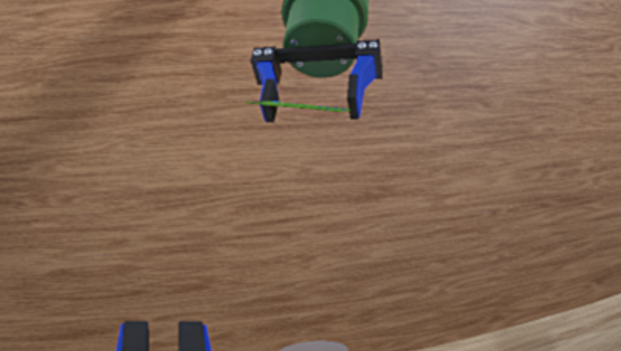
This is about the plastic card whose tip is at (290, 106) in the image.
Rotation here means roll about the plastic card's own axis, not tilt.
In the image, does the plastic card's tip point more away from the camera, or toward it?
toward
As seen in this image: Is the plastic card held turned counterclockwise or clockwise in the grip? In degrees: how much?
clockwise, 7.8 deg
